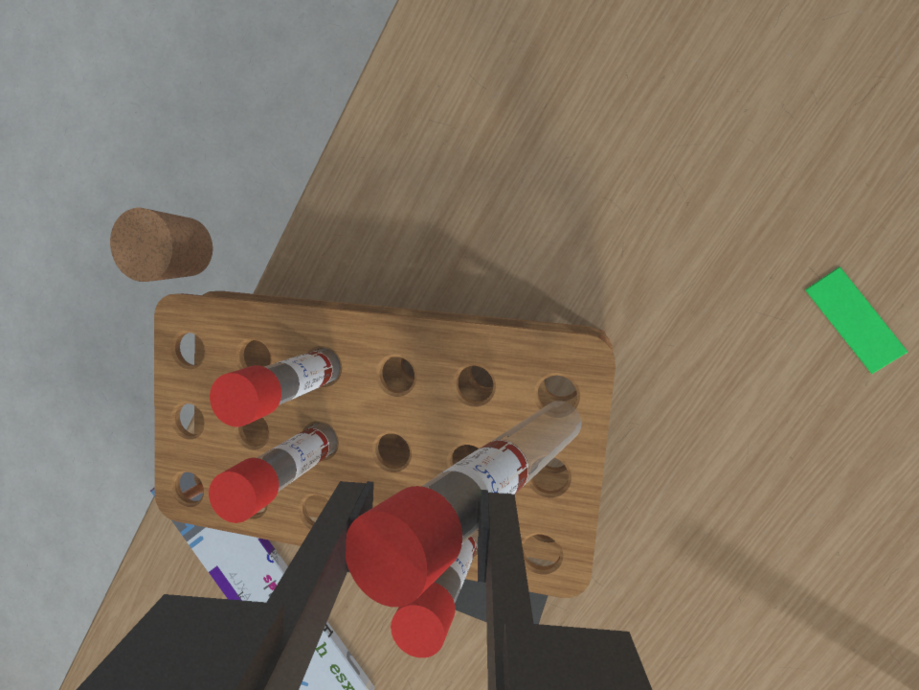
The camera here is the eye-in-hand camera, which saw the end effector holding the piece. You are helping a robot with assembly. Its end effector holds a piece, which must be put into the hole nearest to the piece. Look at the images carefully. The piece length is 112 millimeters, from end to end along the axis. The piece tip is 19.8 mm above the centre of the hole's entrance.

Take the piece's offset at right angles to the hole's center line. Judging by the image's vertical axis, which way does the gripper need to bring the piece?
Up
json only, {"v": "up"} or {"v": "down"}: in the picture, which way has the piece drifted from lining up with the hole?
{"v": "down"}
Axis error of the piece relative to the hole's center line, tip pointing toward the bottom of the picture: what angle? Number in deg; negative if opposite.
1.3
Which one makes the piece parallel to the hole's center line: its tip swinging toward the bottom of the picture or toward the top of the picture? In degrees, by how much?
1.3° up
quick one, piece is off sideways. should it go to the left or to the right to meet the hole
to the left
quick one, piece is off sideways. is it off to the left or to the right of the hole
to the right
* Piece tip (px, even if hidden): [561, 420]
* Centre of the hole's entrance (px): [556, 395]
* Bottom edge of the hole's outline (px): [556, 414]
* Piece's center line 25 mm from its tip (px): [539, 438]
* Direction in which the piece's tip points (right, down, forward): [0.44, -0.09, 0.89]
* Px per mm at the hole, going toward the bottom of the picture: 2.6
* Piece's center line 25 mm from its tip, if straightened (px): [557, 442]
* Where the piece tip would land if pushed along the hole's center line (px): [564, 407]
